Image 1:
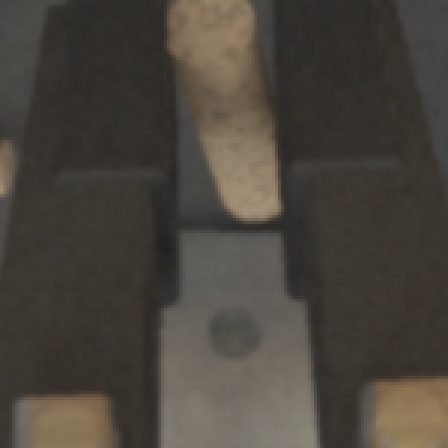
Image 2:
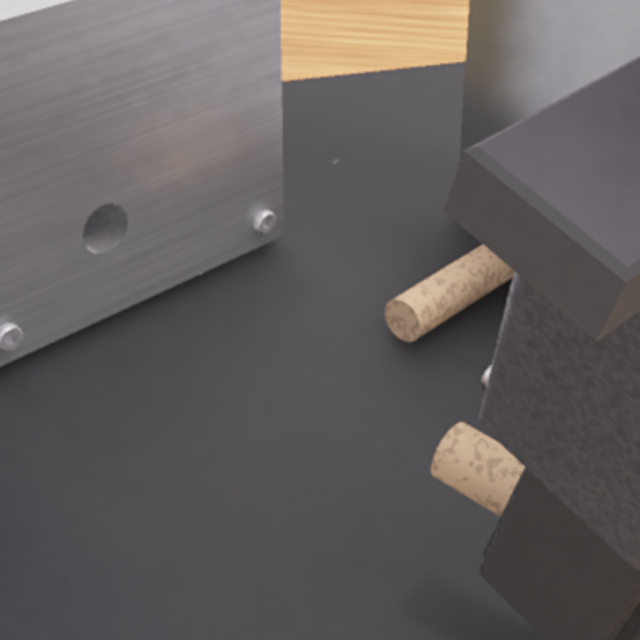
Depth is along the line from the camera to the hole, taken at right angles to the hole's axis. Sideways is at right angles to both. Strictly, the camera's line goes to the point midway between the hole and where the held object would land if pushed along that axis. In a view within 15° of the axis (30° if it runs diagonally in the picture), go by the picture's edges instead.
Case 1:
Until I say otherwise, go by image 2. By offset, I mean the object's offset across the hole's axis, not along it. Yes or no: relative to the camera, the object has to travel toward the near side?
No
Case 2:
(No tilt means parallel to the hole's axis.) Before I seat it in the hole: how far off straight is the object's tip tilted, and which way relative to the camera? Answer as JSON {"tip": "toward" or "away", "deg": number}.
{"tip": "toward", "deg": 10}
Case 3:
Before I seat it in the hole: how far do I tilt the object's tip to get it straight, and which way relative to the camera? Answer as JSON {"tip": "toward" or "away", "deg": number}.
{"tip": "away", "deg": 10}
